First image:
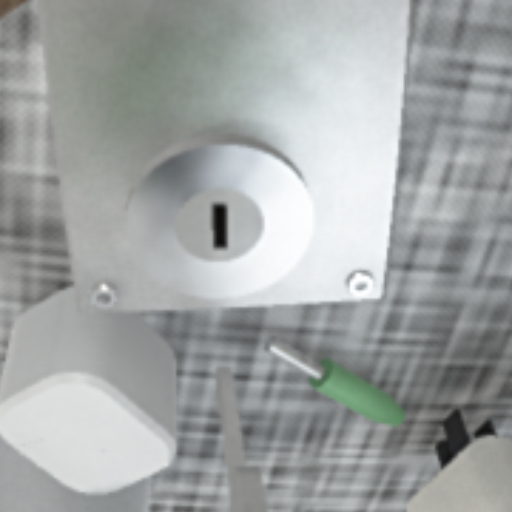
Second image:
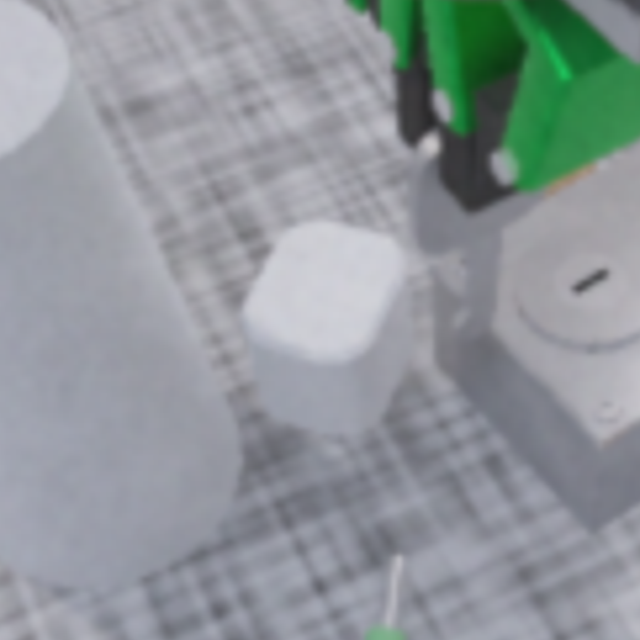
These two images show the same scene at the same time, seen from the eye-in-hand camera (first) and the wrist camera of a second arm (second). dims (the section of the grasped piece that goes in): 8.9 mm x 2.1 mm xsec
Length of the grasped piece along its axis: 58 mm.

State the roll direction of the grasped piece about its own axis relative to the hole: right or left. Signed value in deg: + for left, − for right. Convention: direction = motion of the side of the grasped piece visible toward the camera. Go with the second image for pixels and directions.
+3.0
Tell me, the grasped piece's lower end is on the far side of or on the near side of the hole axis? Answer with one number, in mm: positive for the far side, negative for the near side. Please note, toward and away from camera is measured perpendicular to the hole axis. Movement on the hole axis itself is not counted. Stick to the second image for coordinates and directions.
-18.5
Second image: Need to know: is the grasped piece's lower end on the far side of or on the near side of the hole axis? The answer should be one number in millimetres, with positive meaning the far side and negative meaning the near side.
-18.5
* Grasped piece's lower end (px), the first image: (222, 373)
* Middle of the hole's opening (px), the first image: (219, 226)
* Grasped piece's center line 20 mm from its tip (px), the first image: (233, 455)
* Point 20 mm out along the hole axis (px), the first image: (226, 304)
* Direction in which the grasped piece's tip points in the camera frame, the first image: [-0.05, -0.43, 0.90]
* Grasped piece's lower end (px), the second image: (472, 335)
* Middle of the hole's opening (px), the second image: (590, 281)
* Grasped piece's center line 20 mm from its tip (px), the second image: (476, 268)
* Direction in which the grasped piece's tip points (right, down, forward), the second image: [0.00, 0.50, 0.87]
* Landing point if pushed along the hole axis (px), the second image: (472, 350)
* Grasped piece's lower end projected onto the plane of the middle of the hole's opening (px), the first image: (220, 355)
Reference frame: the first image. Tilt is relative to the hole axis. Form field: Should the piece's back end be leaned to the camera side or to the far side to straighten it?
The back end should be leaned 1.7° to the far side.
